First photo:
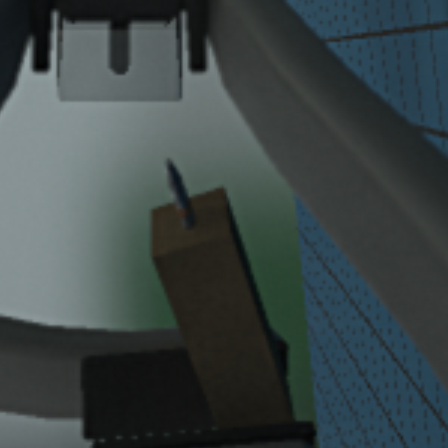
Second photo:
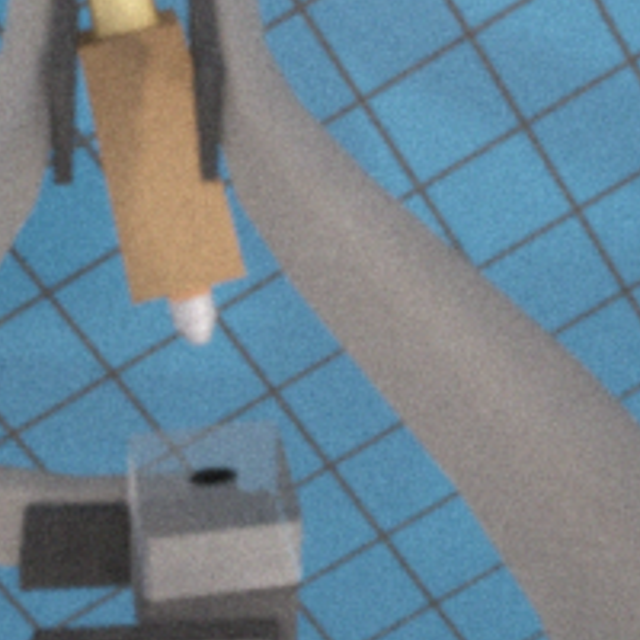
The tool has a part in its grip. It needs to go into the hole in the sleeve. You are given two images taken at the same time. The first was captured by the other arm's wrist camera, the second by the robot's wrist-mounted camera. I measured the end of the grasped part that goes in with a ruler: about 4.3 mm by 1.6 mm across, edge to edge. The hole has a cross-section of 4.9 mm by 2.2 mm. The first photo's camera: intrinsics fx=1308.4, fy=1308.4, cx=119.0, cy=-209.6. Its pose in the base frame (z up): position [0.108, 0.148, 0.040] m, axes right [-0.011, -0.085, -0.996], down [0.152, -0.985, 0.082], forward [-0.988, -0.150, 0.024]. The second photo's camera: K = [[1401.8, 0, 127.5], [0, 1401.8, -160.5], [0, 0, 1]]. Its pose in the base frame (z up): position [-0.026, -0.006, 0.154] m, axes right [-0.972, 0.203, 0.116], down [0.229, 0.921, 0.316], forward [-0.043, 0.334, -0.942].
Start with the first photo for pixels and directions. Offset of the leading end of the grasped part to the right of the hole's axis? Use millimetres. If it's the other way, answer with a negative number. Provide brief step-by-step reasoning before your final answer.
Tip at (168, 162), hole at (119, 62)
Gap along the axis ≈ 12.2 mm
Pushed straight in, it lands at (169, 64)
Its miss has a component of 50.2 px to the right
Scale that way ≈ 9.39 px/mm
Offset = 50.2 / 9.39 = 5.3 mm
Answer: 5.3
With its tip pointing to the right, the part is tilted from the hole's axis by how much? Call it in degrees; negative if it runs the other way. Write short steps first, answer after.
Tip at (168, 162)
30 mm back along its center line: (253, 400)
If it were straight, that would be at (165, 381)
The difference has a component of 86.1 px to the right
At about 8.73 px/mm, that's 86.1 / 8.73 = 9.9 mm
Its tail end leans asin(9.9 / 30) = 19° that way, so its tip points to the left
Answer: -19
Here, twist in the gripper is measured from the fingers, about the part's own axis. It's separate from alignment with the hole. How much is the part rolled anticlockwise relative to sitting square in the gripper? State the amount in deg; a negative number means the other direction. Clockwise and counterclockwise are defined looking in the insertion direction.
4
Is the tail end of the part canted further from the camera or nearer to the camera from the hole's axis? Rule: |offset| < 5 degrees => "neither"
nearer
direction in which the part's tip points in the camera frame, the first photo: [-0.32, -0.94, -0.14]
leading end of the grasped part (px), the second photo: (200, 341)
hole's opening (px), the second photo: (213, 476)
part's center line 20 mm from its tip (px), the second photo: (155, 147)
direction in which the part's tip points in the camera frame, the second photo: [0.23, 0.97, 0.09]
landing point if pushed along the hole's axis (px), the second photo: (200, 434)
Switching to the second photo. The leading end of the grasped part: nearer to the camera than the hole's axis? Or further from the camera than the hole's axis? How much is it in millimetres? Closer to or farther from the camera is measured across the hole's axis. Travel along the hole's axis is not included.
further, 5.2 mm
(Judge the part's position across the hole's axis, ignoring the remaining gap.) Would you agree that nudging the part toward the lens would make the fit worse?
No
